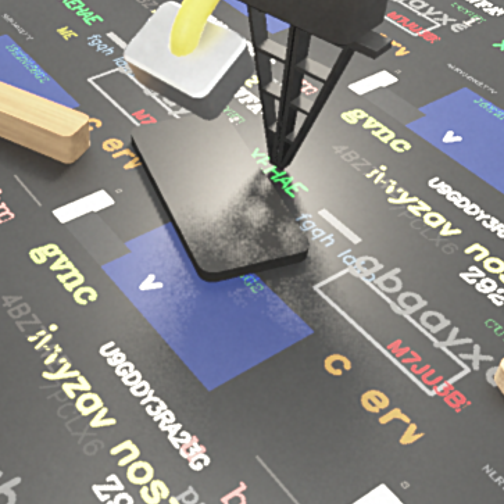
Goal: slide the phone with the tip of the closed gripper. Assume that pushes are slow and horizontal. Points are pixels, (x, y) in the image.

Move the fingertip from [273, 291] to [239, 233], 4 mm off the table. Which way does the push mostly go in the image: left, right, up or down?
up

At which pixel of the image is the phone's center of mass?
[213, 188]

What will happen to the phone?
It slides along with almost no turn.
